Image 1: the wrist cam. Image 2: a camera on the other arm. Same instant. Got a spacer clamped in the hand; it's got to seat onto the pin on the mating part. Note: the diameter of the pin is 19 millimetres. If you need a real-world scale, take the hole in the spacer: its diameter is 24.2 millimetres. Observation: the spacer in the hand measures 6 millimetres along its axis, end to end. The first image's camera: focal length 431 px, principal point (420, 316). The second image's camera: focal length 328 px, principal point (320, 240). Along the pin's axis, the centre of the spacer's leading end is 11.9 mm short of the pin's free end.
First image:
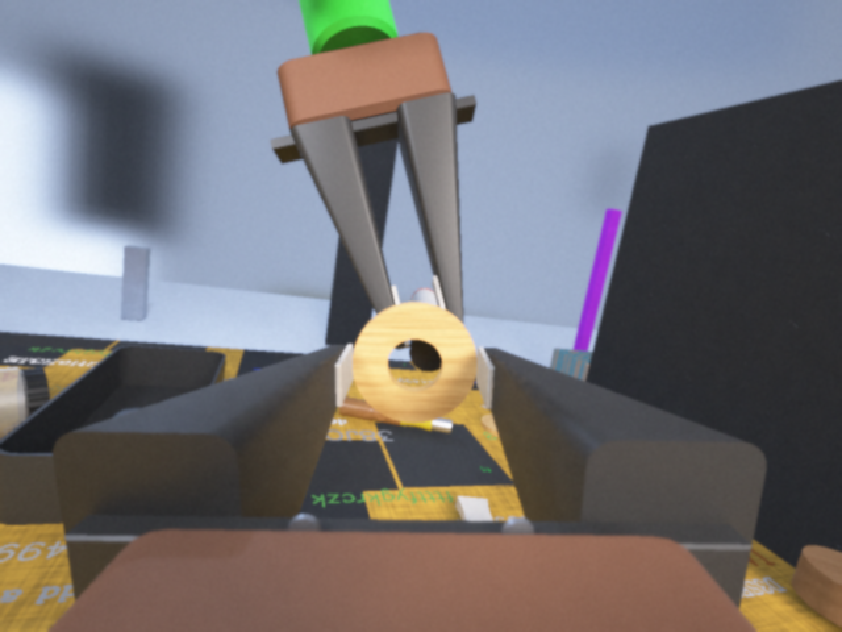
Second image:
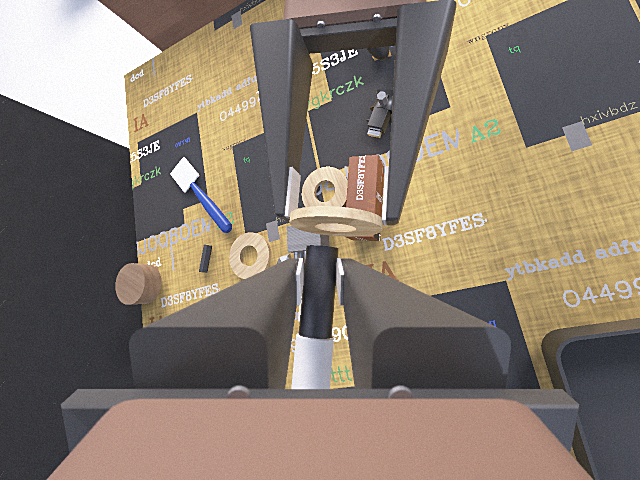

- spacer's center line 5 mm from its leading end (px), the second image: (336, 219)
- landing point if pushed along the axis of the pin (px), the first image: (415, 354)
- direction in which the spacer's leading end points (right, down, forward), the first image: [-0.02, -0.23, 0.97]
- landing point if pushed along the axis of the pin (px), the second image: (333, 248)

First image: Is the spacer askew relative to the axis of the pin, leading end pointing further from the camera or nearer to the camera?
nearer

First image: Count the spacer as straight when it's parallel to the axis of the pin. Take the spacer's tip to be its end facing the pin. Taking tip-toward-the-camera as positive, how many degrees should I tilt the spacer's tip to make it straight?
-2 degrees
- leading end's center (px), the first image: (414, 361)
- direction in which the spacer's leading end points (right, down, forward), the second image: [-0.08, 0.98, -0.16]

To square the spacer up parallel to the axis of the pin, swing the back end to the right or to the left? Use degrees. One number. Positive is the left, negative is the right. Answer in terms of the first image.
+1
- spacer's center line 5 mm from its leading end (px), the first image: (414, 365)
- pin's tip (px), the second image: (322, 247)
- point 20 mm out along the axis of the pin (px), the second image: (325, 213)
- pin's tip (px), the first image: (429, 353)
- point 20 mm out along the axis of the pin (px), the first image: (430, 365)
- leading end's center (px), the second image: (335, 227)

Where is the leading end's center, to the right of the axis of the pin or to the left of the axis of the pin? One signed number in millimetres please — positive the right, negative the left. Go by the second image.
+7
